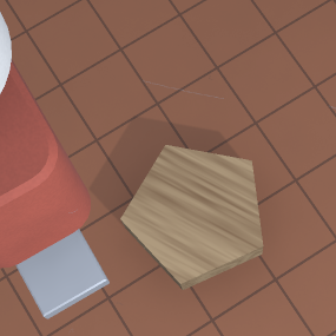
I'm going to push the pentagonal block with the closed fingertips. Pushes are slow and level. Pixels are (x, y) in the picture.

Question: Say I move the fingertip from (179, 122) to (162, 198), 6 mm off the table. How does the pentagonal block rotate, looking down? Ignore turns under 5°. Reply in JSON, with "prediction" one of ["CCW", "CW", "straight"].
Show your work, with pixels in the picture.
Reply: In the picture, it goes mostly down.
The center of mass is at (197, 214).
The push's line passes left of the center of mass.
Pushing down, left of the center of mass, turns it counterclockwise.
Answer: {"prediction": "CCW"}
